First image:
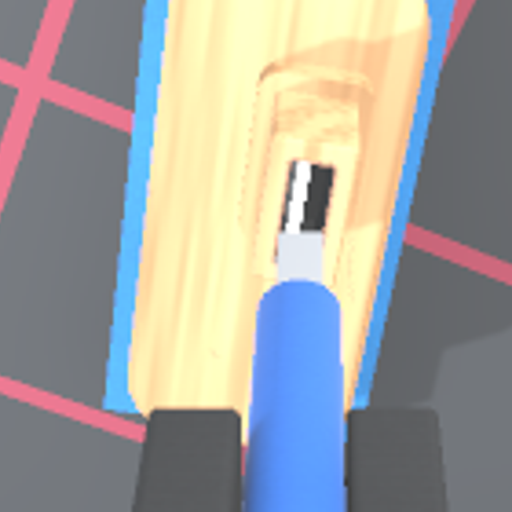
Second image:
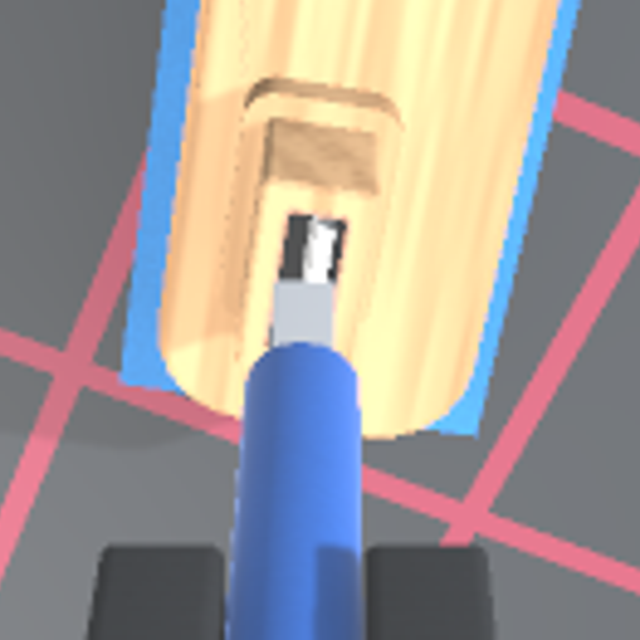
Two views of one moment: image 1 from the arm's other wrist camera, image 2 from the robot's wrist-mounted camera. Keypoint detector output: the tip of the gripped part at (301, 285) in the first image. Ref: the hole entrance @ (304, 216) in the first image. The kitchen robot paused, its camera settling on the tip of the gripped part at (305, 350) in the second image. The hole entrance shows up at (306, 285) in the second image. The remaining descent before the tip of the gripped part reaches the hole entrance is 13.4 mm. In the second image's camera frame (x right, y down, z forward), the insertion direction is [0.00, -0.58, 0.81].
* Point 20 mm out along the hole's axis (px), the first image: (301, 307)
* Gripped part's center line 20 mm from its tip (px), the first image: (298, 390)
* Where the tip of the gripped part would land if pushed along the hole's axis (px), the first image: (303, 225)
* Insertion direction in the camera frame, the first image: [0.00, -0.58, 0.81]
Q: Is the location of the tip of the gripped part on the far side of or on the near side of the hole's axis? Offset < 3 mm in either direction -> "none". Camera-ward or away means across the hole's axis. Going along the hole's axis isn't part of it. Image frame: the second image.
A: none
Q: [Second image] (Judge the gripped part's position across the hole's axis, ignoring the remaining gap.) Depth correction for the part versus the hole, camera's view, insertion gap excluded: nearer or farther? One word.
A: farther
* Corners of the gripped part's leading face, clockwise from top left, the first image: (278, 231), (323, 231), (323, 336), (280, 336)
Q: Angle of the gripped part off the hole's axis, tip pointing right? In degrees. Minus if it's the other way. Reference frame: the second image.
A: 0
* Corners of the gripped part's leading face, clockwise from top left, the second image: (273, 278), (335, 278), (335, 420), (276, 420)
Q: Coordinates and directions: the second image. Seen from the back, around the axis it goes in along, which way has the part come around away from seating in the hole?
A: Counterclockwise
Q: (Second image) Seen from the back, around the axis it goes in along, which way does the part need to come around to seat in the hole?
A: Clockwise
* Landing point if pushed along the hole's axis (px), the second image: (307, 272)
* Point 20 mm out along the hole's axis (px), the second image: (302, 408)
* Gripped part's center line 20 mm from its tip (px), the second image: (301, 491)
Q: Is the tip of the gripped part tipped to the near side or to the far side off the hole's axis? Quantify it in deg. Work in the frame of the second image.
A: 0°
